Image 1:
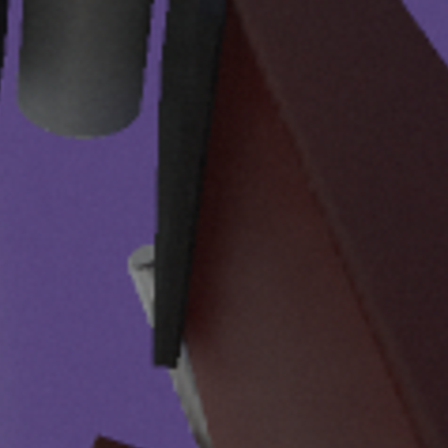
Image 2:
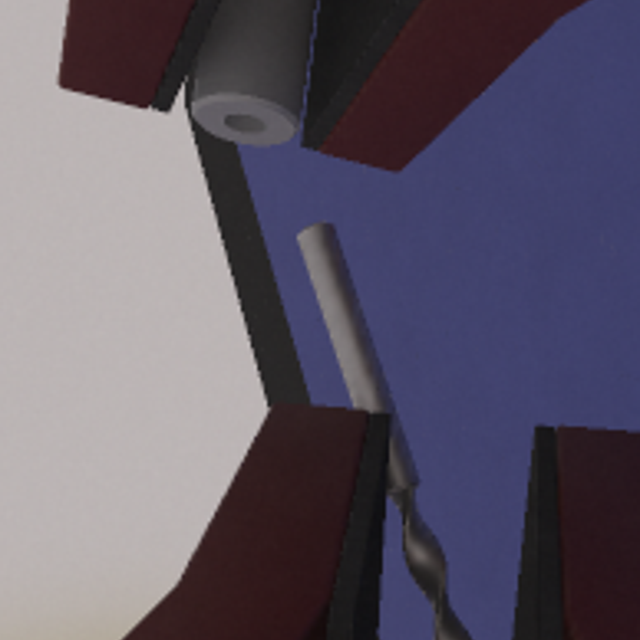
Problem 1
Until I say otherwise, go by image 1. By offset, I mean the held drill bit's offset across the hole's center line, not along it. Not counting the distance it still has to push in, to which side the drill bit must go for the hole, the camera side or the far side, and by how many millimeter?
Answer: To the far side, 4.3 mm.
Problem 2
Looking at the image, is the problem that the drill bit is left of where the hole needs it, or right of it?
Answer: It's right of it.
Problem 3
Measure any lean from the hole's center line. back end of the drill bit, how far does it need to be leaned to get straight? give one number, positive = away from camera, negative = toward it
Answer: +6°
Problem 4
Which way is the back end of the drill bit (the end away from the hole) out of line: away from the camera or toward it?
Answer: Toward it
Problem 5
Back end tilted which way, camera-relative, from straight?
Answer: Toward the camera.
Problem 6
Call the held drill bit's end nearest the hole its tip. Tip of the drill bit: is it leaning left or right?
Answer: Left.
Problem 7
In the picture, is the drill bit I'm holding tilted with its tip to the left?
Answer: Yes
